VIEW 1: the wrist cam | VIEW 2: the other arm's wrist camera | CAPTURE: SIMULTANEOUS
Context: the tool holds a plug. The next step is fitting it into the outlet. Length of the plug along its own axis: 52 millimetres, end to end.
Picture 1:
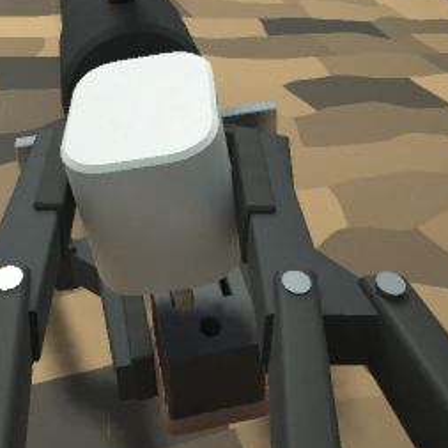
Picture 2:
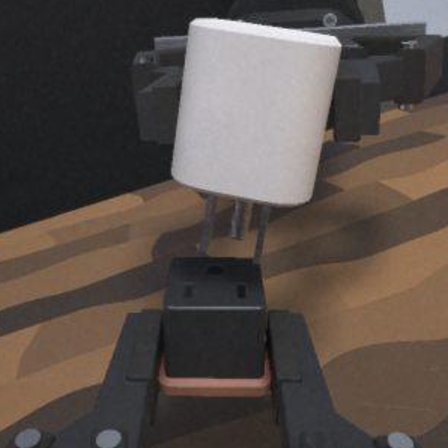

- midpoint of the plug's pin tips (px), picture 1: [184, 280]
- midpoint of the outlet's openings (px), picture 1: [204, 305]
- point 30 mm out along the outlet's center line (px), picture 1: [200, 209]
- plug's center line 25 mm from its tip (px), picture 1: [164, 201]
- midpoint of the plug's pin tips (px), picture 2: [234, 245]
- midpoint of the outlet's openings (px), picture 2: [215, 279]
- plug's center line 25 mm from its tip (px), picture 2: [250, 148]
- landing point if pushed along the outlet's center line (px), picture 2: [233, 279]
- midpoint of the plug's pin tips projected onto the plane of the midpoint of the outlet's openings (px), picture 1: [185, 309]
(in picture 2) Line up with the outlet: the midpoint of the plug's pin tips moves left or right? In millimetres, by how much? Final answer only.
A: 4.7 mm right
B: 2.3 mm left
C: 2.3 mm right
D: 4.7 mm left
D
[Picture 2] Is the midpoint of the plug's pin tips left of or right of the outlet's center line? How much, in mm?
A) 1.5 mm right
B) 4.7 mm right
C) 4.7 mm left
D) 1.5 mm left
B
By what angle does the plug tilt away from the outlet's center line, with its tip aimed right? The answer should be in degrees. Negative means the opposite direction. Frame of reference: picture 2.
-8
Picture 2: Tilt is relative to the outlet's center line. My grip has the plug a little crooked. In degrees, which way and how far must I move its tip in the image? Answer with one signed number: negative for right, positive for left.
-8°
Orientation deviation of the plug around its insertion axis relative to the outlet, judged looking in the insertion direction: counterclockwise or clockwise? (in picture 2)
clockwise
